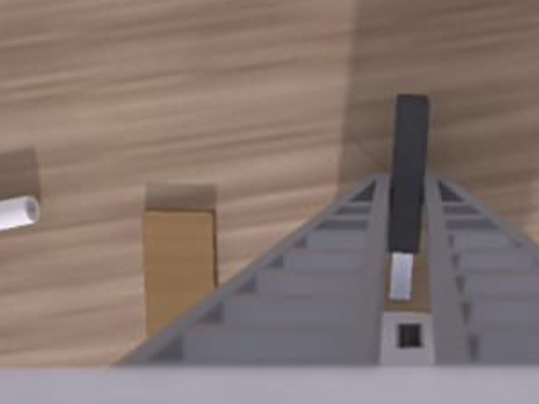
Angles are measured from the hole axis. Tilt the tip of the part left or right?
Right

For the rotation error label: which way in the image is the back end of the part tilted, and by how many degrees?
Right, 4°

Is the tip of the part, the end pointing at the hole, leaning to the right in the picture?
No

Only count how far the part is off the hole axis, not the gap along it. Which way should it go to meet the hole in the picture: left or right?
Right

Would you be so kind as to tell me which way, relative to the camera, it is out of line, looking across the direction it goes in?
Away from the camera
